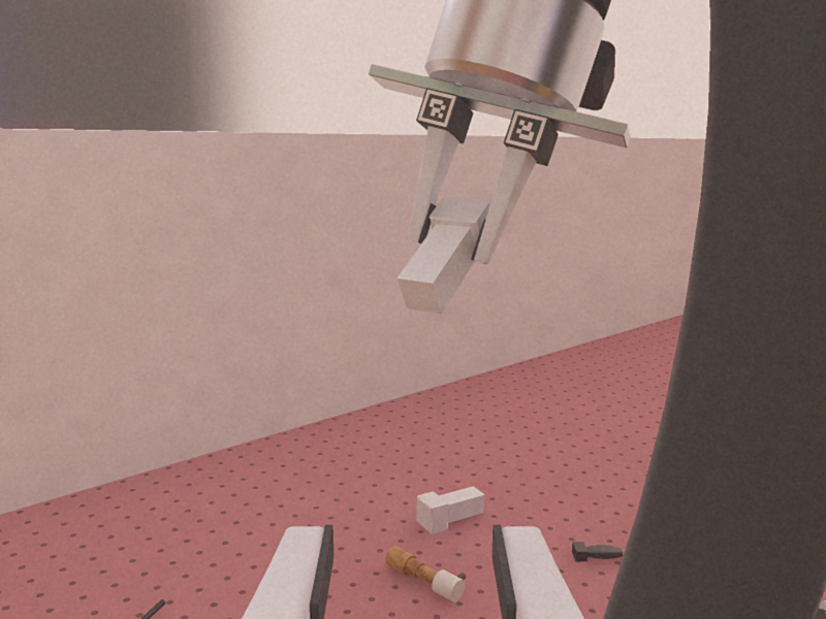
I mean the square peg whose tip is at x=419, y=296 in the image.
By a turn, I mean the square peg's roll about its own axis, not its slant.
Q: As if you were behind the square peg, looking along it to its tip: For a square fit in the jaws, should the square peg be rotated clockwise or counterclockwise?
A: Counterclockwise
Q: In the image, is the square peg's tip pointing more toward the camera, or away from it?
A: Toward
